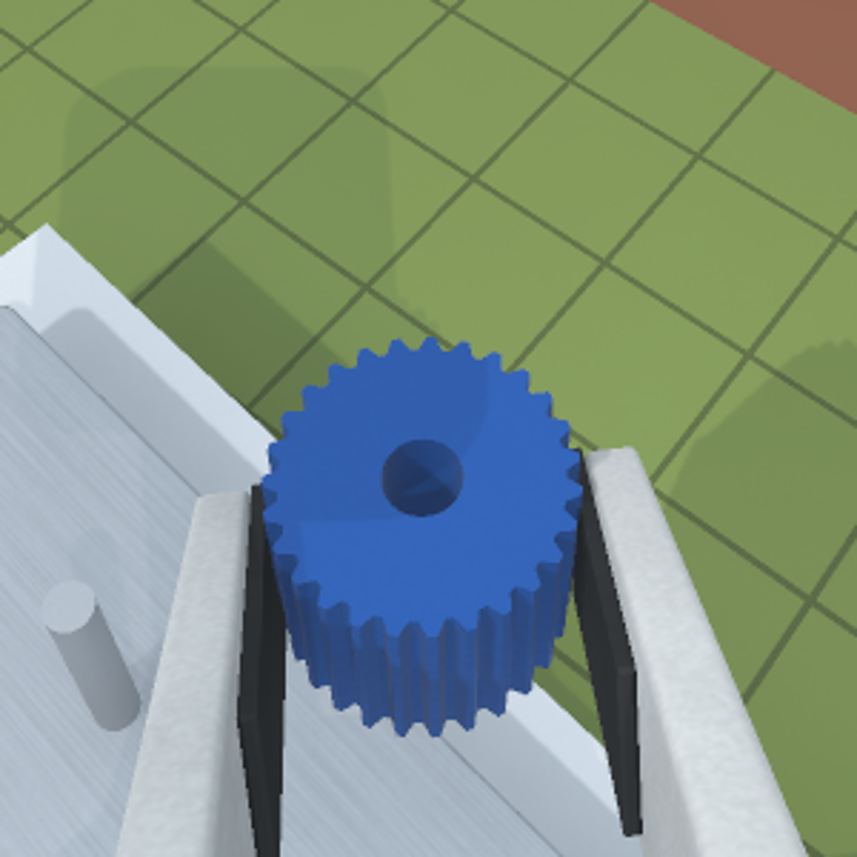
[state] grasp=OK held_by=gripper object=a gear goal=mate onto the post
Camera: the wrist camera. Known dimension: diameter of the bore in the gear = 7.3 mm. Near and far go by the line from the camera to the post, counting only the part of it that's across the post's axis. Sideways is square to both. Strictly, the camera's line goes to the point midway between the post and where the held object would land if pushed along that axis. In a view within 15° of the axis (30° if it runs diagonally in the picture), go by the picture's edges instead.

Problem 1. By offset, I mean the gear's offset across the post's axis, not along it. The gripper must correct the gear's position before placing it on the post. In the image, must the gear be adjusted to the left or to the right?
To the left
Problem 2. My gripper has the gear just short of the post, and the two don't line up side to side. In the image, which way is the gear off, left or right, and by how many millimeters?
Right, 33.6 mm
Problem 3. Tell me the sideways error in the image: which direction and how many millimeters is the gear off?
Right, 33.6 mm
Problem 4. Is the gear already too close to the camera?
Yes
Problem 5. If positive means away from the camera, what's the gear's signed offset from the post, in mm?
-14.0 mm
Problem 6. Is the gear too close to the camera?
Yes.
